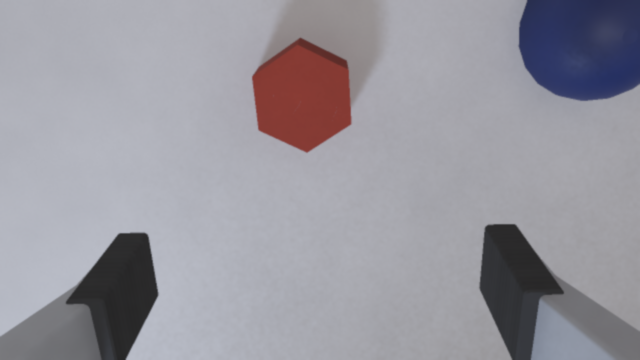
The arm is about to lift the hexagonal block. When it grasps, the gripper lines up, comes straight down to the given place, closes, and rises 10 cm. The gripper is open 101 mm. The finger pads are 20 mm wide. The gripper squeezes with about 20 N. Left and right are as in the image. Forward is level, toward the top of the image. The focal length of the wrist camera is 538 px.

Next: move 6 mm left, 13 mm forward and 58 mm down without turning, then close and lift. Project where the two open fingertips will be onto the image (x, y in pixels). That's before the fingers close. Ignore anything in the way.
[180, 161] and [432, 154]

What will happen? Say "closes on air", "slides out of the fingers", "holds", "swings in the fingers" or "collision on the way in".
slides out of the fingers

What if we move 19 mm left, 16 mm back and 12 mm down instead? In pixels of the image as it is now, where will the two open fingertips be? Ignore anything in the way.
[115, 285] and [410, 279]

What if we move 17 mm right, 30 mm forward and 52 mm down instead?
[230, 124] and [498, 117]
